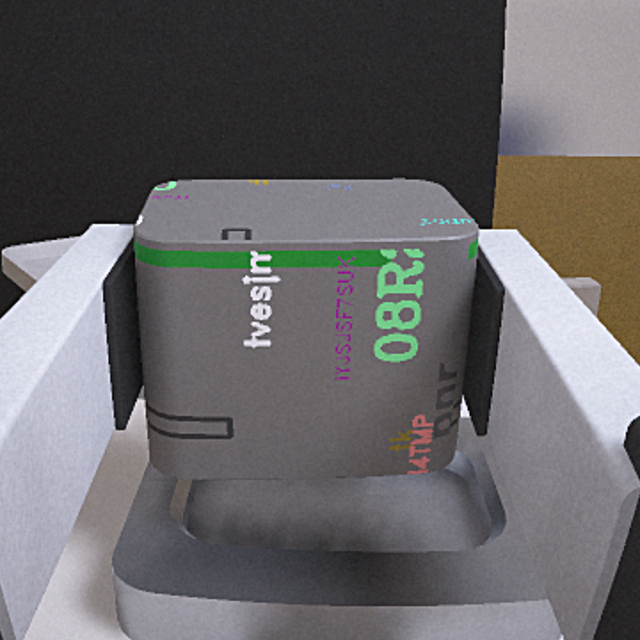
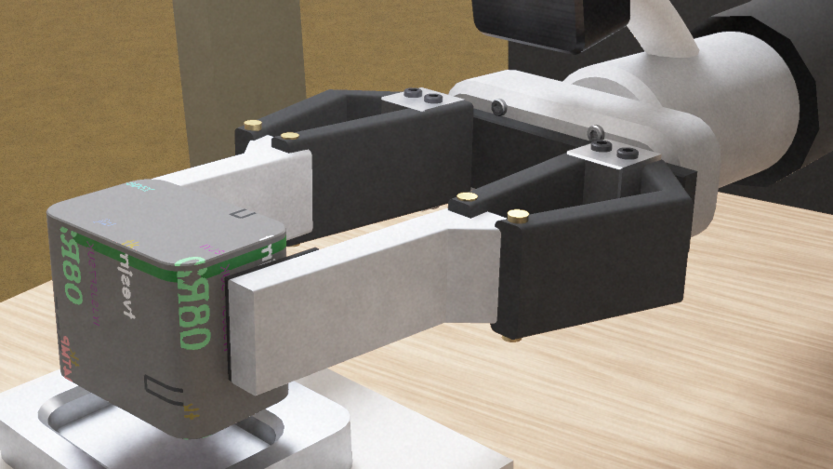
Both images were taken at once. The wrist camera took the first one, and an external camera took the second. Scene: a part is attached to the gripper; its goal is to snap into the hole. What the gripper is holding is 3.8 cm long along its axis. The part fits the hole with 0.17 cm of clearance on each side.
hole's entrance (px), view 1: (338, 482)
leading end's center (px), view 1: (300, 424)
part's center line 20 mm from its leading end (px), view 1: (302, 317)
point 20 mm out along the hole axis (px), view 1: (345, 382)
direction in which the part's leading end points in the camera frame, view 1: [0.00, 0.98, 0.20]
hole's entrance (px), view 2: (159, 419)
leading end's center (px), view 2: (173, 381)
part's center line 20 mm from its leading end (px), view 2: (169, 297)
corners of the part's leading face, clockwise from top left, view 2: (49, 370), (160, 327), (301, 392), (189, 447)
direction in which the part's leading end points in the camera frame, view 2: [-0.02, 0.93, 0.36]
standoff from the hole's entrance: 12 mm
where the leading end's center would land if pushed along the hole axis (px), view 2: (179, 429)
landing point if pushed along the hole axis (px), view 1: (297, 483)
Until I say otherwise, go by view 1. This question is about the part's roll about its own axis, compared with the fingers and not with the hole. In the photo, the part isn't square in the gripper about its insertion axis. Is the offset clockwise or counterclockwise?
Counterclockwise
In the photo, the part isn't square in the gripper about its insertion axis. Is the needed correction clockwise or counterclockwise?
Clockwise
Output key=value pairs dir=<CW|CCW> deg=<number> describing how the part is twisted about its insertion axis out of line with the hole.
dir=CCW deg=5
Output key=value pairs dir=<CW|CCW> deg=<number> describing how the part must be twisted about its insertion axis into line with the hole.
dir=CW deg=5
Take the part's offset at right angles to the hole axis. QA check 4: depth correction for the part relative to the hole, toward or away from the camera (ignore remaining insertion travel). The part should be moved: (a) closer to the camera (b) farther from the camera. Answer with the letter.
b
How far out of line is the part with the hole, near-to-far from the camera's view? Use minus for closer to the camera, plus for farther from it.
-1 mm
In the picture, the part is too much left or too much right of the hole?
Too much left
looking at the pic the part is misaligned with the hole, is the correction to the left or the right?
to the right
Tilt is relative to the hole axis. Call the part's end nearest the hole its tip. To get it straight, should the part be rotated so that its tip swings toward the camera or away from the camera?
Toward the camera
